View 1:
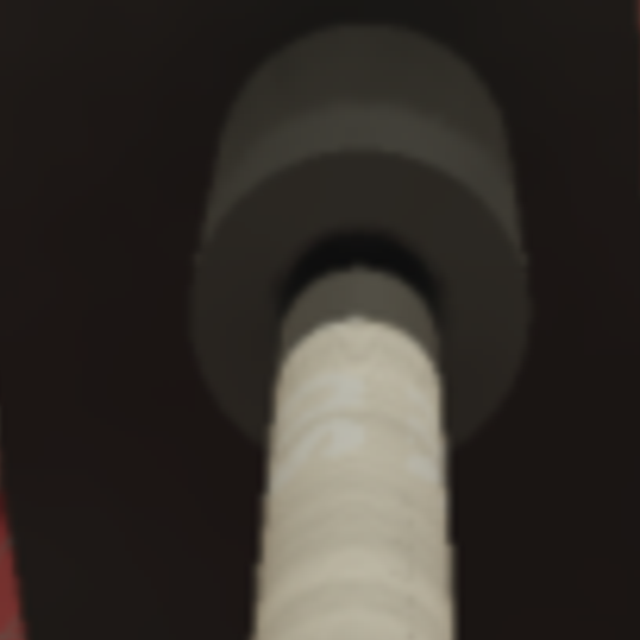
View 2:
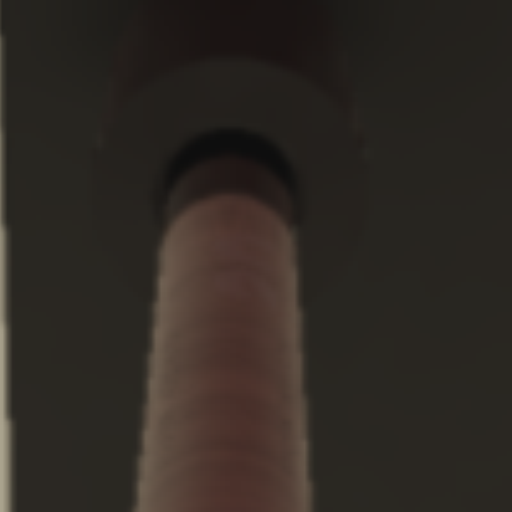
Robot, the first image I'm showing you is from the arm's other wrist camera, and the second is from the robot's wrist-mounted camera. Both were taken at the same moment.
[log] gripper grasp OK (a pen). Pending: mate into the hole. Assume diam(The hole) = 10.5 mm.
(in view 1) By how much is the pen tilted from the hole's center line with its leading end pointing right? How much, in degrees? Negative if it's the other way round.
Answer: 0
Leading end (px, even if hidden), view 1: (358, 339)
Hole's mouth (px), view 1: (359, 316)
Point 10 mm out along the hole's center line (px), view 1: (357, 370)
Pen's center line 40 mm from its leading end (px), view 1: (354, 609)
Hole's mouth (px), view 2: (229, 197)
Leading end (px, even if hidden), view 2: (229, 214)
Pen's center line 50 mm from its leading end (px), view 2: (223, 489)
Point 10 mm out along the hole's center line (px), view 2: (229, 238)
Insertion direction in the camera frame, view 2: [0.04, -0.45, 0.89]
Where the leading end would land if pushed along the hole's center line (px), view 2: (229, 196)
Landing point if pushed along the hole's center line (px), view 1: (359, 317)
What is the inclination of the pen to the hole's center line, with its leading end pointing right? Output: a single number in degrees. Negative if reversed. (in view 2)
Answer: 0
